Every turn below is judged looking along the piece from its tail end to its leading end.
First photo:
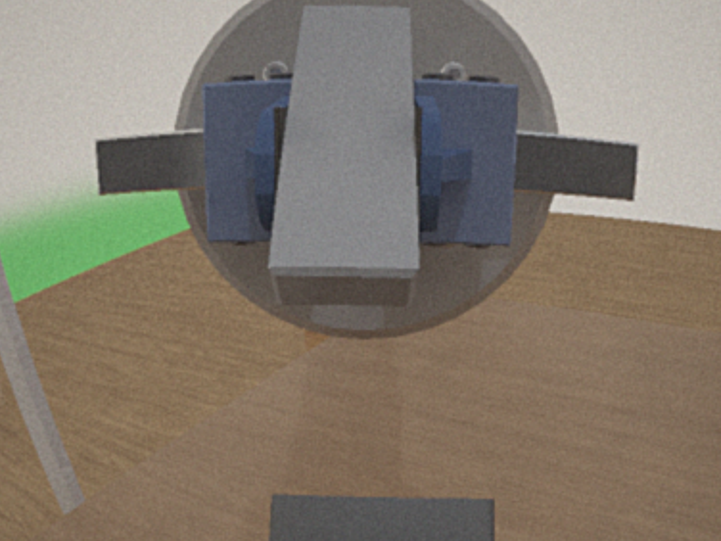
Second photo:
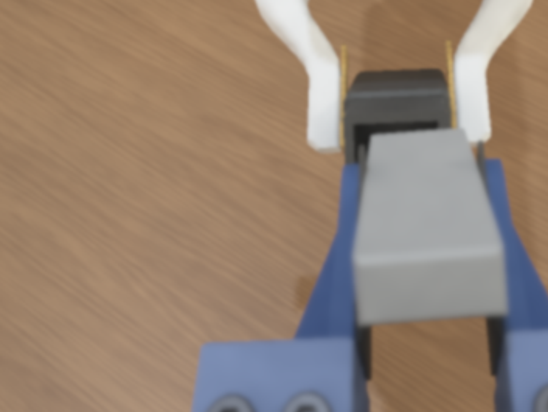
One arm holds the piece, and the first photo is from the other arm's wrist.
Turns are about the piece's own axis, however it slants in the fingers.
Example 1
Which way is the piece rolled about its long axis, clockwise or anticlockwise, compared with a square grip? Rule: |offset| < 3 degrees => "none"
none
